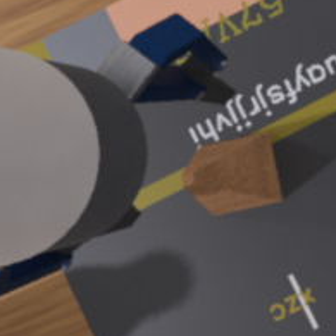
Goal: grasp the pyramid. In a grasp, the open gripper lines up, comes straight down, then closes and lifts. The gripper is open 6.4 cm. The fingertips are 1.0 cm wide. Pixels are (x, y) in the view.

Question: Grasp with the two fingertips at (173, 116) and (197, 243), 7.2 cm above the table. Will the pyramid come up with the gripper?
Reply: Yes
